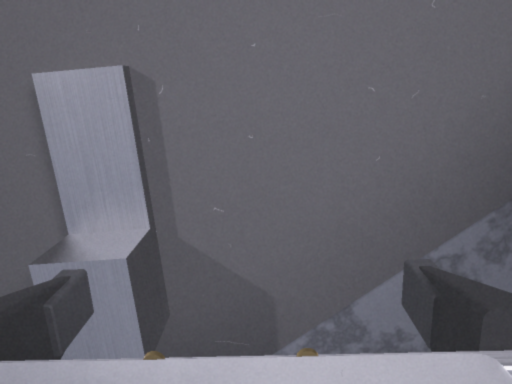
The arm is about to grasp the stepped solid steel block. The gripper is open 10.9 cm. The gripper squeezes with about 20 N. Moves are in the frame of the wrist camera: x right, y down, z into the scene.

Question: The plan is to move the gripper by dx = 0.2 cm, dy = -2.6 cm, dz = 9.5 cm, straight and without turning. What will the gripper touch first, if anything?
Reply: The stepped solid steel block

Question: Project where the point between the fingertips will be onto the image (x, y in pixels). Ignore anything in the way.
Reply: [253, 203]

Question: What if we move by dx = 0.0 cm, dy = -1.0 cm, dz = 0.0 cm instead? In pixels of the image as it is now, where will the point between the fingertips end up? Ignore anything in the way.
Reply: [244, 258]

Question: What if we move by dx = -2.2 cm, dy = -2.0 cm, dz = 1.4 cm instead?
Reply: [187, 225]
